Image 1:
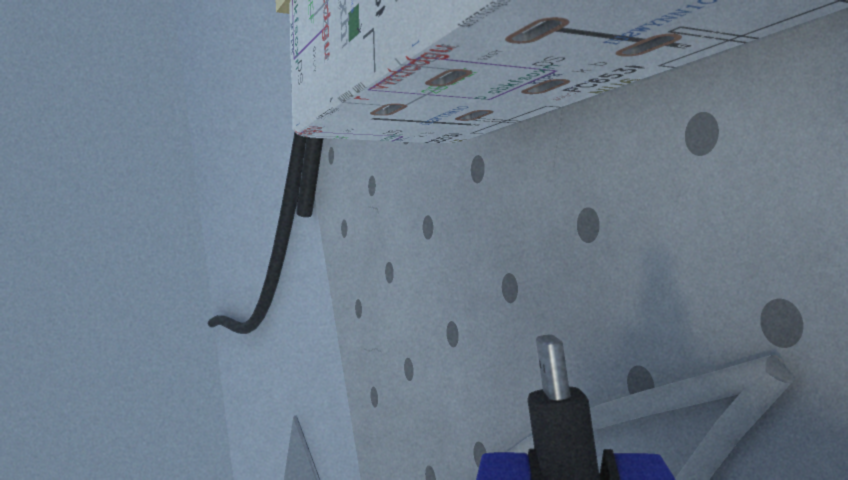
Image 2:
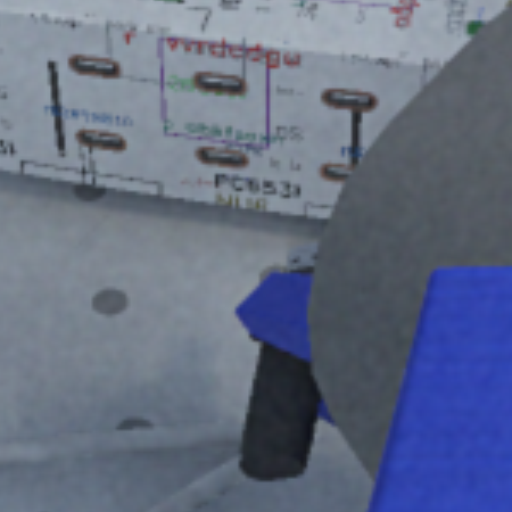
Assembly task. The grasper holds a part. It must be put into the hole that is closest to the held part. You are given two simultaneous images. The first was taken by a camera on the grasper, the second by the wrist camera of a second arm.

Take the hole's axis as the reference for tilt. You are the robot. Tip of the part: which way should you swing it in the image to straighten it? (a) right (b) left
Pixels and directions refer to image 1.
a

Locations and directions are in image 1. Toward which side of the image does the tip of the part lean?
Left
